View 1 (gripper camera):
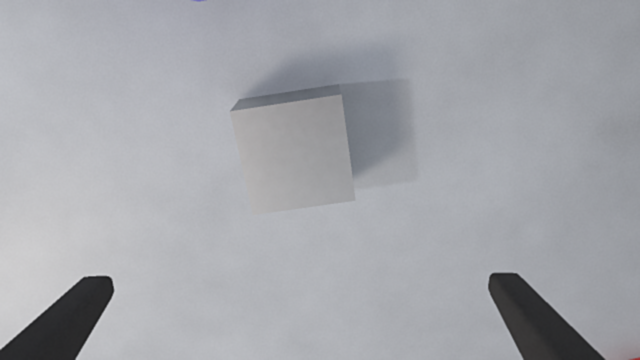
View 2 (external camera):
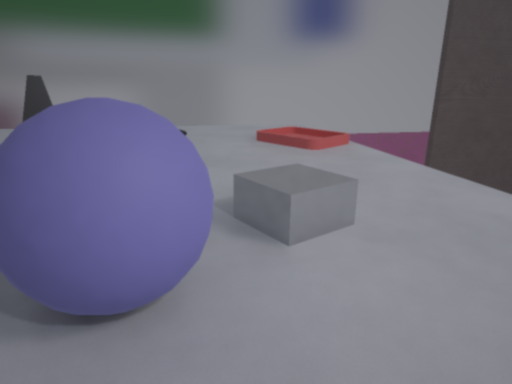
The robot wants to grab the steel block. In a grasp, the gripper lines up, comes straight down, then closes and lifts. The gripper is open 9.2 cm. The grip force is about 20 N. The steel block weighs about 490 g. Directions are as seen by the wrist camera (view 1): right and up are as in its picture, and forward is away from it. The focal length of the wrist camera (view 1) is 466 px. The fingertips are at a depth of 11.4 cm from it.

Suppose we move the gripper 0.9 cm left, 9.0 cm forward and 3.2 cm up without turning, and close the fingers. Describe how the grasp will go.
The fingers miss it, and close on air.

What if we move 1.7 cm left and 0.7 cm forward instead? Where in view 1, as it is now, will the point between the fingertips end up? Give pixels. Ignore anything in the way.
[235, 278]

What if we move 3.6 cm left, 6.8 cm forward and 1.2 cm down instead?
[216, 274]

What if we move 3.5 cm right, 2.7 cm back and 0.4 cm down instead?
[481, 338]

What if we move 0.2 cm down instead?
[301, 291]

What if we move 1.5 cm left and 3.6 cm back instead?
[201, 331]

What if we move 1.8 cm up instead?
[301, 208]

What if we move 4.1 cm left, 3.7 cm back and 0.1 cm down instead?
[45, 337]
